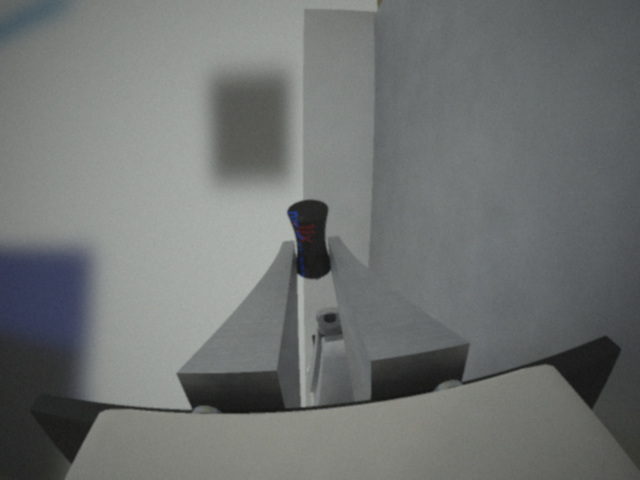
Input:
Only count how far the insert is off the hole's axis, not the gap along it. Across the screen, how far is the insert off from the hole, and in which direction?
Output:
5 mm to the left
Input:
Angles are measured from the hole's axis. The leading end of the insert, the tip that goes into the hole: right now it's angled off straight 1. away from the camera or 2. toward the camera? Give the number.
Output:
2
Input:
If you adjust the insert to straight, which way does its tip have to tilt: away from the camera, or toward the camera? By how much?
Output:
Away from the camera, 1.7 degrees
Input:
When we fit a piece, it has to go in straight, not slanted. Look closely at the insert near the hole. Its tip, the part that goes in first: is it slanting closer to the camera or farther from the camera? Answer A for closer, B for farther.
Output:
A
